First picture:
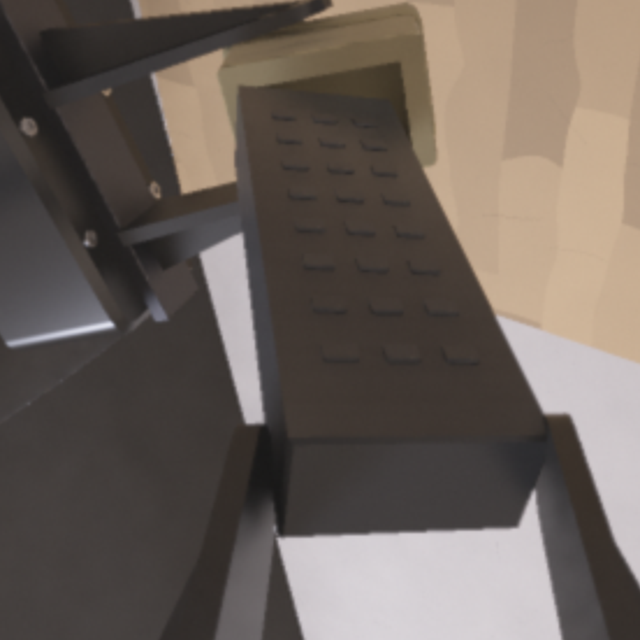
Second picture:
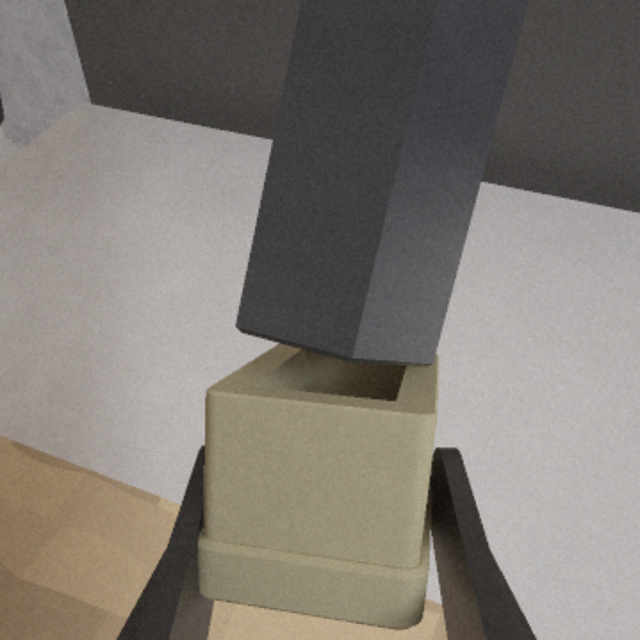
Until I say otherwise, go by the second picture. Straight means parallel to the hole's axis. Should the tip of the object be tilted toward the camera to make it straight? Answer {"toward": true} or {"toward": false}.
{"toward": false}
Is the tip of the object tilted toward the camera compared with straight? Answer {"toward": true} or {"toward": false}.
{"toward": true}
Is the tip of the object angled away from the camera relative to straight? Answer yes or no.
no
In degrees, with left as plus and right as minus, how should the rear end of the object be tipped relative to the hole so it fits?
+9°
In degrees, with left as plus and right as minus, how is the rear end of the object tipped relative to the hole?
-9°
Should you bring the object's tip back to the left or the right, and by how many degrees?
The right, 9°
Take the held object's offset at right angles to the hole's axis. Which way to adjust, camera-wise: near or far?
Far.
